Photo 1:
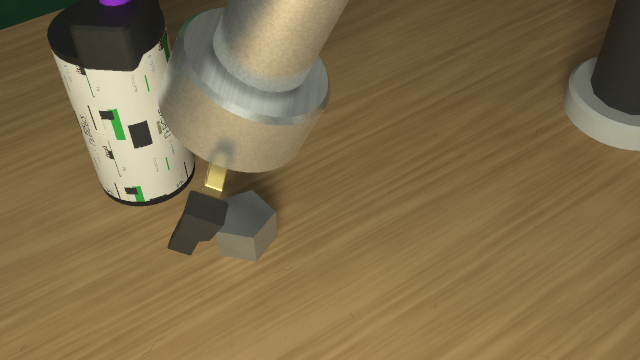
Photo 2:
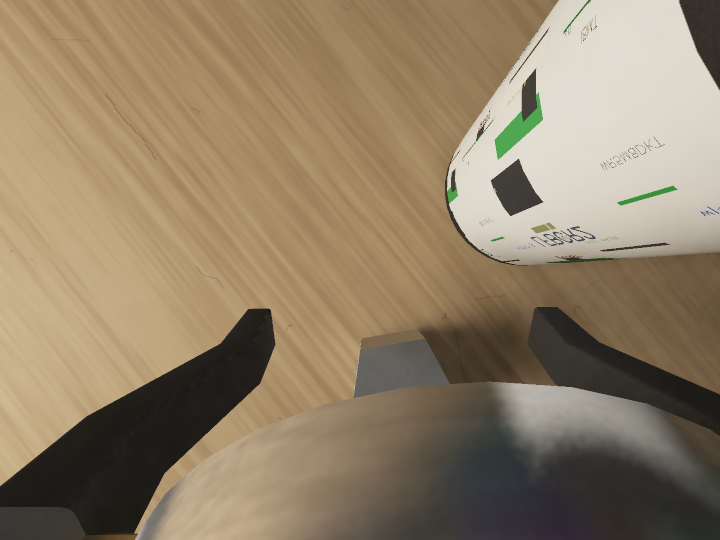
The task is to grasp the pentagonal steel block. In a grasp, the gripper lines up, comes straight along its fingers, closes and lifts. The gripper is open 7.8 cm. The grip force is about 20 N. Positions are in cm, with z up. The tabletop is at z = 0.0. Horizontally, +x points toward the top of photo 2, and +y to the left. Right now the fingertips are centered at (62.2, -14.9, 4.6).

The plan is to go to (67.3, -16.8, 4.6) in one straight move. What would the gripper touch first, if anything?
The can
